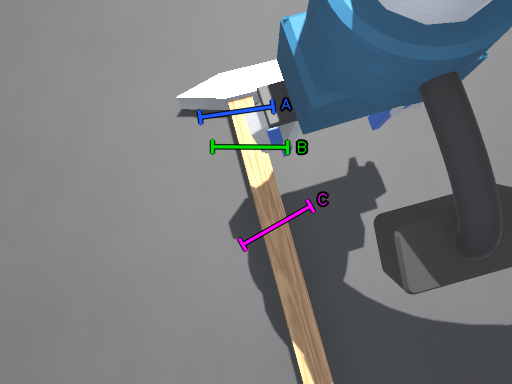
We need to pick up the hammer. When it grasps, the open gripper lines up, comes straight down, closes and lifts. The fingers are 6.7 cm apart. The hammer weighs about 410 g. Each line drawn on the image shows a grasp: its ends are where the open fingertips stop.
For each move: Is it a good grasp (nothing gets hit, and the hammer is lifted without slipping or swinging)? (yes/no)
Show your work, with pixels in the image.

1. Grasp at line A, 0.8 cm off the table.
Open fingertips: [200, 117] and [273, 106]
Way in: clear.
The fingers overlap it by 1.0 cm from their tips.
Width at the pads: 2.3 cm
Once gripped, the pads press on it about 5° from head-on.
Weight: about 410 g
Center of mass: [245, 108], 0.2 cm horizontally from the middle of where it's gripped
The pads can hold that.
Answer: yes
